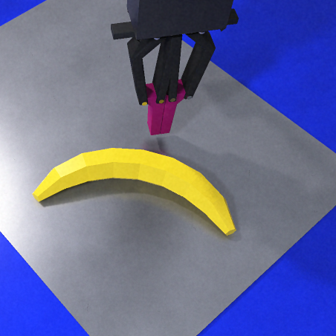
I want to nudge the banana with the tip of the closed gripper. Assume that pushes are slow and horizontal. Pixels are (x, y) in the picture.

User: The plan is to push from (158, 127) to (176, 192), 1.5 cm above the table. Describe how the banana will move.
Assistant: It slides, and turns clockwise by about 30° (seen from above).
